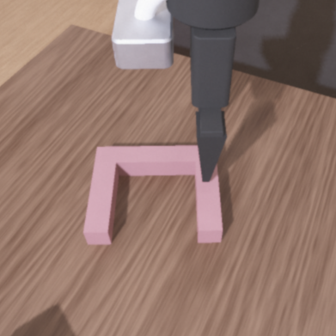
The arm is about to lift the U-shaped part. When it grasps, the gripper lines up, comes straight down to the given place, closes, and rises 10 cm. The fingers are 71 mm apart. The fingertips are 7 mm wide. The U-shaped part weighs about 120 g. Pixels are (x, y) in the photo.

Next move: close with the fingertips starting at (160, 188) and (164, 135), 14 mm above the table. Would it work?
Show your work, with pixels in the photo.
Way in: clear.
The fingers overlap it by 8 mm from their tips.
Width at the pads: 21 mm
Once gripped, the pads press on it head-on.
Weight: about 120 g
Center of mass: (155, 182), 29 mm horizontally from the middle of where it's gripped
The pads can hold that.
Answer: Yes.
